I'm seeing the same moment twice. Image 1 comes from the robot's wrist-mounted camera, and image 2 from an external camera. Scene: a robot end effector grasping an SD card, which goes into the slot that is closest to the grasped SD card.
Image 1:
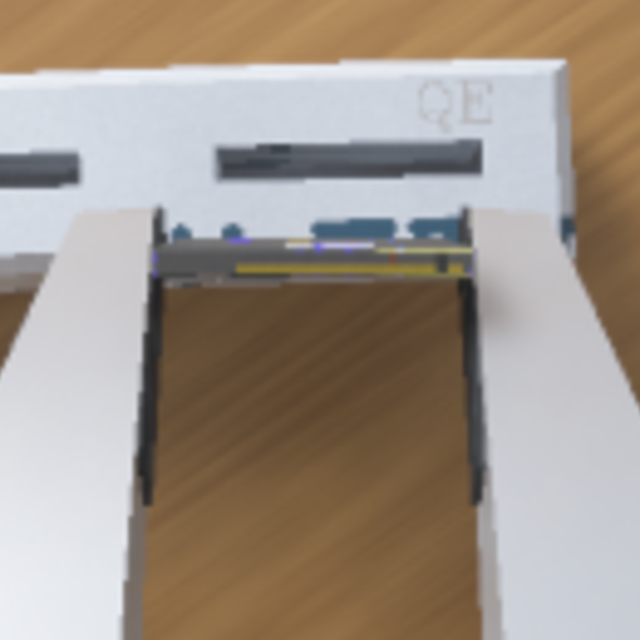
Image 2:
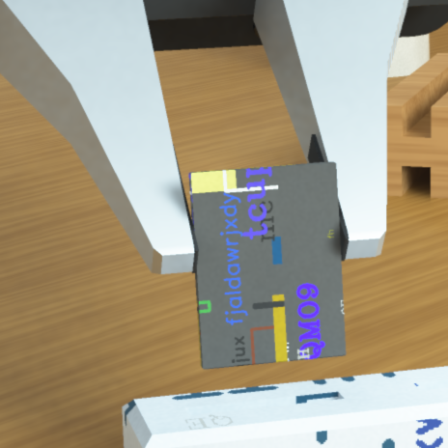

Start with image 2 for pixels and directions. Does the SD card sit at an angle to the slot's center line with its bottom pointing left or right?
right
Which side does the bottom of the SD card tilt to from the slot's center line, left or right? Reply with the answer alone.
right
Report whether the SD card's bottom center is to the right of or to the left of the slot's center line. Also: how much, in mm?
right, 2 mm
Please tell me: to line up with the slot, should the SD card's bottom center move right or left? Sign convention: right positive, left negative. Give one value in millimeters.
-2
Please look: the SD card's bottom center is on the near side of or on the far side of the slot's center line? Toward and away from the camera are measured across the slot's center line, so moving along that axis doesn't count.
far side
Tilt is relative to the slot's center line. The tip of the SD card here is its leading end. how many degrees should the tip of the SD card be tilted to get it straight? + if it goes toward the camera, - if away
-8°
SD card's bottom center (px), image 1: (311, 249)
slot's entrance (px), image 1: (349, 160)
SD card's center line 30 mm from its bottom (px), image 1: (312, 261)
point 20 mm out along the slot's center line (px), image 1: (353, 122)
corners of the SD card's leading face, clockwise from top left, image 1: (180, 238), (441, 238), (441, 261), (180, 261)
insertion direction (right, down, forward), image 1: [0.00, 0.07, 1.00]
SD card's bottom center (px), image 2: (273, 361)
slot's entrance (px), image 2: (265, 403)
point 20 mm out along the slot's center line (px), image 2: (262, 282)
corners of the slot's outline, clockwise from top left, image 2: (184, 408), (338, 391), (344, 398), (189, 415)
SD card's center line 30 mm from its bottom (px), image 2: (263, 179)
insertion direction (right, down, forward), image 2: [0.03, 0.97, 0.26]
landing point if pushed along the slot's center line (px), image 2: (274, 382)
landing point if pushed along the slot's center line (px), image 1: (311, 253)
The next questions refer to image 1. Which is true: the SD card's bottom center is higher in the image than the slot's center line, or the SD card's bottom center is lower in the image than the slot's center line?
lower
